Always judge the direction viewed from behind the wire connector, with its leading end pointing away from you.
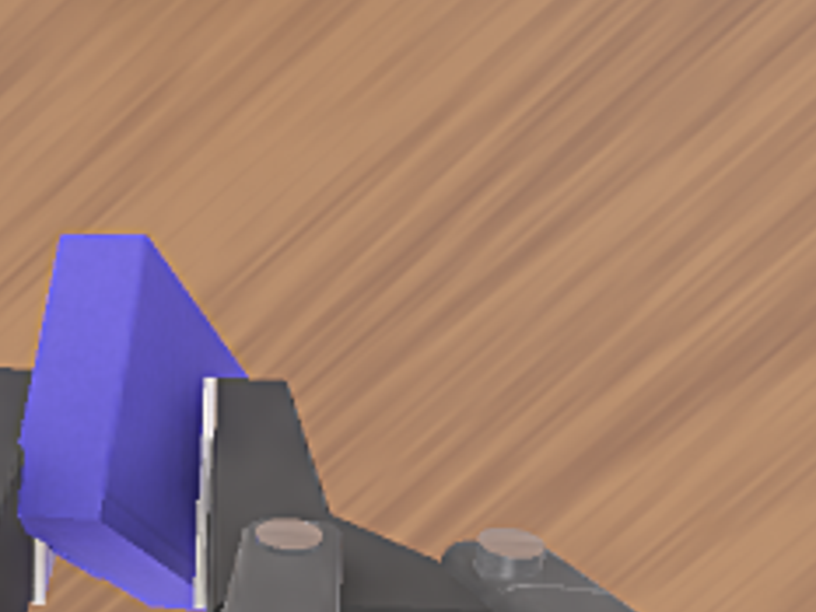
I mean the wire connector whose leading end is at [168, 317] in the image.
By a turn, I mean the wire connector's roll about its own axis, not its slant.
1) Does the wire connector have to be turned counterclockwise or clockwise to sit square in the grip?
Clockwise
